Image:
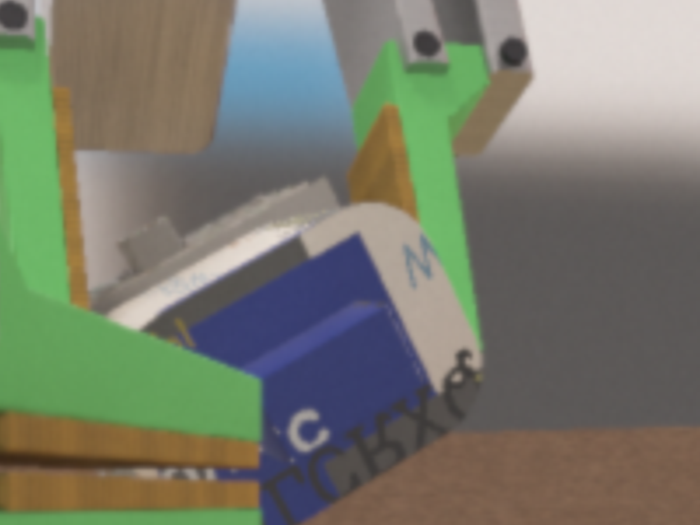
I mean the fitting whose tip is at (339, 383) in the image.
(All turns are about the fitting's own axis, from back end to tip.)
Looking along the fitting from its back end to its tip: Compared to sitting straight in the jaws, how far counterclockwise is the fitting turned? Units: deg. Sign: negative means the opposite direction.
-29
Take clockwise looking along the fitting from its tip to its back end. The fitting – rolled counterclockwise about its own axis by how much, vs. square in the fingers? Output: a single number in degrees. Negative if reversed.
29
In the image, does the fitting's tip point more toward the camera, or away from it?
toward
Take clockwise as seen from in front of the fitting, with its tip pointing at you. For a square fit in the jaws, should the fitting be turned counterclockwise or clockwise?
clockwise
